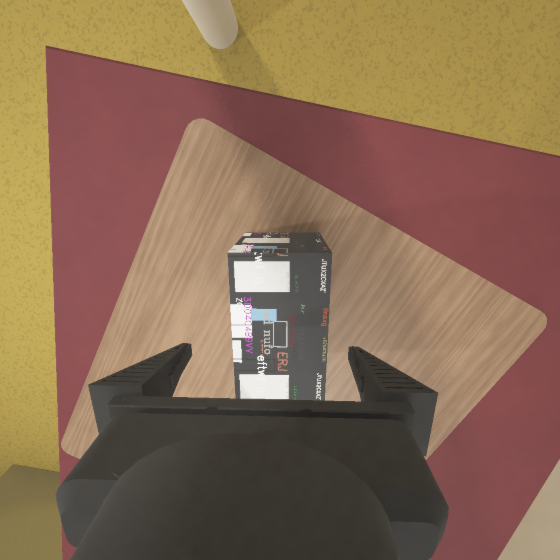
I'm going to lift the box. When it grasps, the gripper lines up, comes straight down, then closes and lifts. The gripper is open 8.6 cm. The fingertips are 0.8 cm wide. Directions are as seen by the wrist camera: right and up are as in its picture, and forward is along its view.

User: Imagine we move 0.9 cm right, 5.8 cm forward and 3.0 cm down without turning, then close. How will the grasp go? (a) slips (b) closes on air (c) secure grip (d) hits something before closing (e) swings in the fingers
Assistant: c
